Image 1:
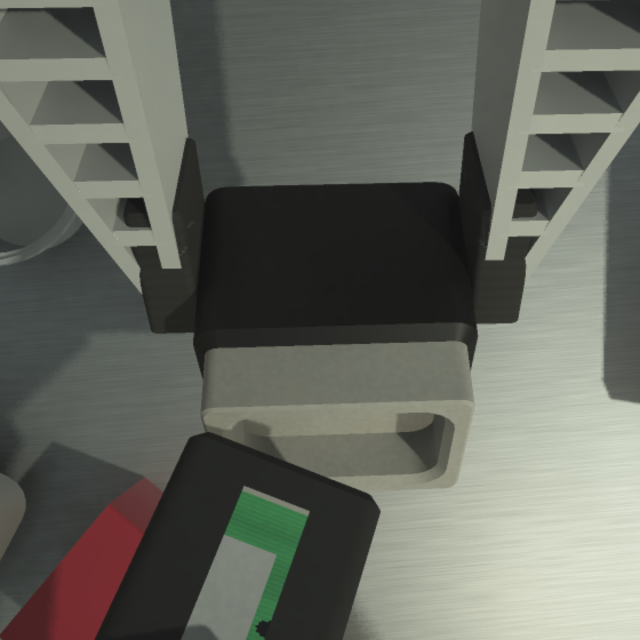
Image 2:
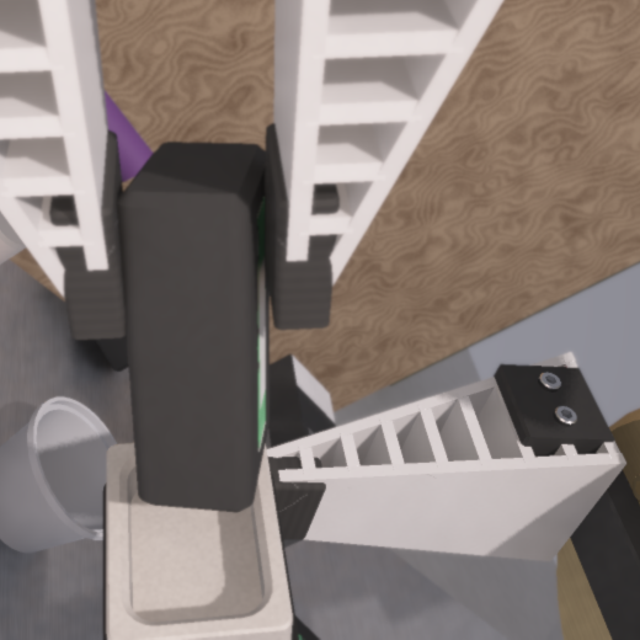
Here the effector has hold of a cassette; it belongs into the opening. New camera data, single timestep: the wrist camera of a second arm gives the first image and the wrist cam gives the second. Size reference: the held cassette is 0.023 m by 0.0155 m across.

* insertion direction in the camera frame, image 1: [-0.05, -0.81, 0.58]
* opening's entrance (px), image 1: [339, 454]
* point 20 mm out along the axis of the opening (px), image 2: [186, 440]
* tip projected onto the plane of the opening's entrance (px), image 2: [208, 483]
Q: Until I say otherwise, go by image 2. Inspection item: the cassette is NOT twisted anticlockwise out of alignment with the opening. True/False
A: True
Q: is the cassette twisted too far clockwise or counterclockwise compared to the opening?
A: clockwise
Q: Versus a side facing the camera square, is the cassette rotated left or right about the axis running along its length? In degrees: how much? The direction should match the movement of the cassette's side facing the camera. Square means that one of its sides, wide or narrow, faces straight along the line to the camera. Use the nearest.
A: left, 11 degrees
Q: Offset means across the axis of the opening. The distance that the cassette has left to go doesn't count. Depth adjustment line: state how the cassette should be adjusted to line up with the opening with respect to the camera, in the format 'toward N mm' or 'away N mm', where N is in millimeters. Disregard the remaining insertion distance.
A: toward 7.1 mm
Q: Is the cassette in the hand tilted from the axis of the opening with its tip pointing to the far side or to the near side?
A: near side
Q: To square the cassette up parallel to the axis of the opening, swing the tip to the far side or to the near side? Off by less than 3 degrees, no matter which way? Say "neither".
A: far side
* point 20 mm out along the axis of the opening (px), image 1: [344, 618]
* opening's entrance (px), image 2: [192, 527]
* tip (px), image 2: [207, 463]
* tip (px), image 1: [280, 483]
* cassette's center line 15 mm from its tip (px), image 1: [233, 606]
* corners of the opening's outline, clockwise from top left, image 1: [227, 423], [448, 415], [436, 480], [244, 487]
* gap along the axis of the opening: 4.9 mm
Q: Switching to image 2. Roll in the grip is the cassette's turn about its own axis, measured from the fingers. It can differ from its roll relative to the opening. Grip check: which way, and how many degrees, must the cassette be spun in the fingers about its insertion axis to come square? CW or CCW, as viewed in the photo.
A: CCW 11°
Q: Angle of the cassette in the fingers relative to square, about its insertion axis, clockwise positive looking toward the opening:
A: +11°
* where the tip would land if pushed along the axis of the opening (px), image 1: [281, 445]
